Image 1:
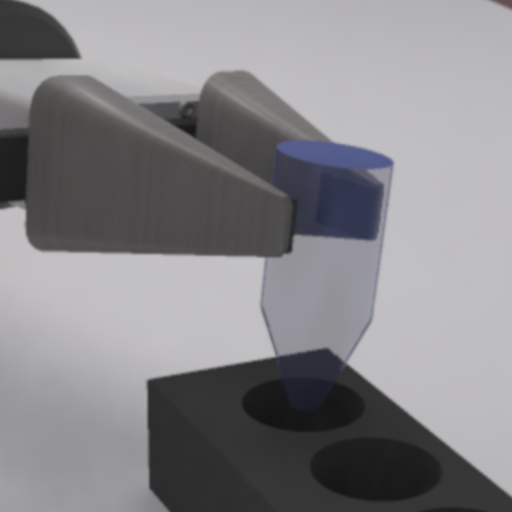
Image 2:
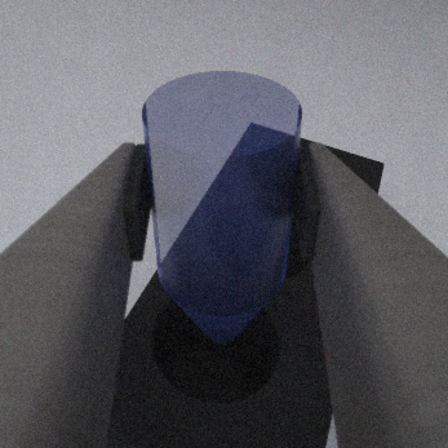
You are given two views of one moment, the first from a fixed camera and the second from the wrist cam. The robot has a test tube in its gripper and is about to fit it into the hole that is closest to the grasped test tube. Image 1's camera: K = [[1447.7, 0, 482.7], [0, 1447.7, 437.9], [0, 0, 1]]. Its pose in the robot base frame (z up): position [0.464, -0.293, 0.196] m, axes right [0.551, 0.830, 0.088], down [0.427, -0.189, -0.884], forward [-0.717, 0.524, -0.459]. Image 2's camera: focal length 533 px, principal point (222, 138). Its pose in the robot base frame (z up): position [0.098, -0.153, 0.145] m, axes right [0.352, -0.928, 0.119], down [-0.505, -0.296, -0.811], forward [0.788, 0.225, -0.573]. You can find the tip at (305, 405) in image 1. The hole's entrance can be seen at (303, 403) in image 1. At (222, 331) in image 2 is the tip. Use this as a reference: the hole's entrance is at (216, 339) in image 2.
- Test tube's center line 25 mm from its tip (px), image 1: (316, 310)
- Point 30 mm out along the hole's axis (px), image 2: (232, 253)
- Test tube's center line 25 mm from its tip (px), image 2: (222, 261)
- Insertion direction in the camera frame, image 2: [-0.12, 0.81, 0.57]
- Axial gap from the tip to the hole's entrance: 0.6 mm
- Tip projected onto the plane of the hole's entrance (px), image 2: (221, 333)
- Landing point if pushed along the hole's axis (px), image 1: (305, 407)
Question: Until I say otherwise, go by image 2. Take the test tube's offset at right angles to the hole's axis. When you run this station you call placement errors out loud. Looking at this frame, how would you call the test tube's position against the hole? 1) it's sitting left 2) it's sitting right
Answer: 2
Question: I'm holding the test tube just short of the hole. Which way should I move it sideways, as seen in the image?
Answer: Left.
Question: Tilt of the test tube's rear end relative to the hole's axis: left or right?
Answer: Left
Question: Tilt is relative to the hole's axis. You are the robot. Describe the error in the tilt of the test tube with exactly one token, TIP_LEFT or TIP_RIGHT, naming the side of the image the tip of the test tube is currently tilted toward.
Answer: TIP_RIGHT
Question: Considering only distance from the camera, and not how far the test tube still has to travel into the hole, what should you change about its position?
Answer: Move it closer to the camera
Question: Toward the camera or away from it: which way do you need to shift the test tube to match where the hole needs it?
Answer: Toward
